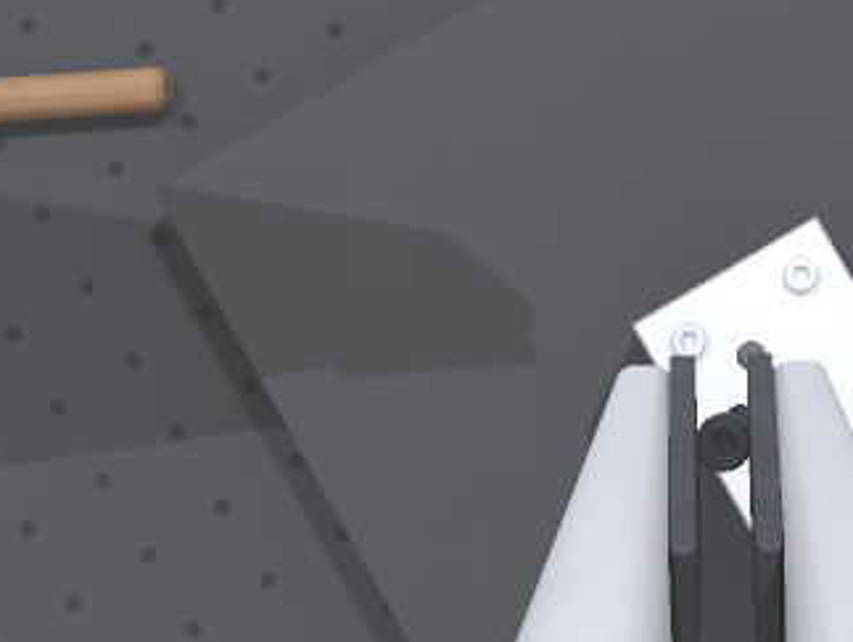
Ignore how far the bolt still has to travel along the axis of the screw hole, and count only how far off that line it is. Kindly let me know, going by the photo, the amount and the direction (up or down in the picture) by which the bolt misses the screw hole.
Down, 2 mm
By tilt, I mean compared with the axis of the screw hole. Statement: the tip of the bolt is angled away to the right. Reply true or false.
true
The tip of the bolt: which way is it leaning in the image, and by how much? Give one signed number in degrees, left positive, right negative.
-2°
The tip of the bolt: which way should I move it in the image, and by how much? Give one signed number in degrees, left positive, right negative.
2°
